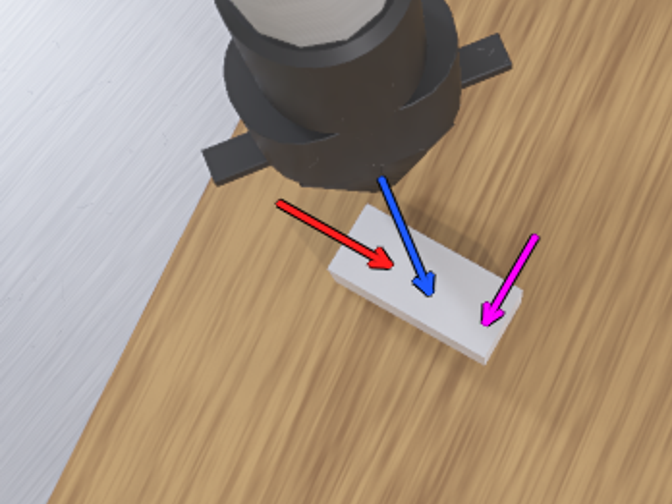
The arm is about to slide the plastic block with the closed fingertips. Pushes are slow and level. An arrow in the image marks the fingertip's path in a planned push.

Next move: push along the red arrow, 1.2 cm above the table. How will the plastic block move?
It slides along with almost no turn.
